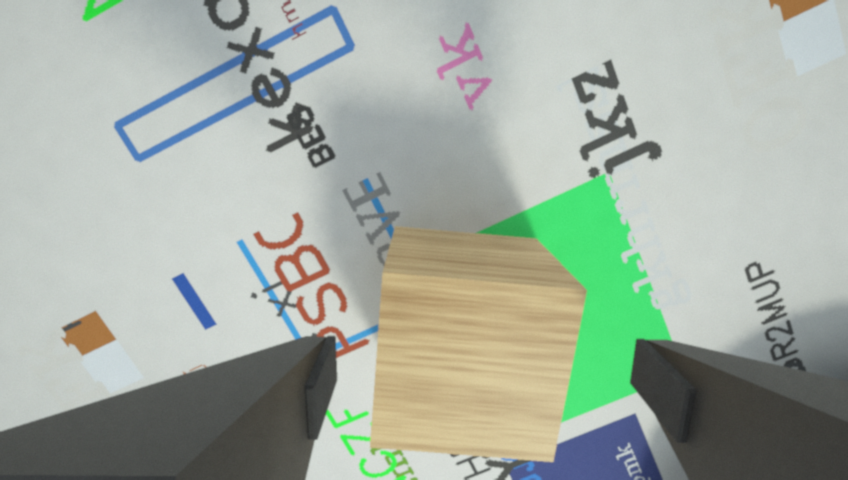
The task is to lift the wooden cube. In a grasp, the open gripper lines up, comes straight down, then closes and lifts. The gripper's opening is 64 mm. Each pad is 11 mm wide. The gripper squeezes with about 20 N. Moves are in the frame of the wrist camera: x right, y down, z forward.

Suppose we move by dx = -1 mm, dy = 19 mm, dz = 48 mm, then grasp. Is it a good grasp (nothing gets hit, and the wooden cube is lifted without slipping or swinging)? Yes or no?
Yes
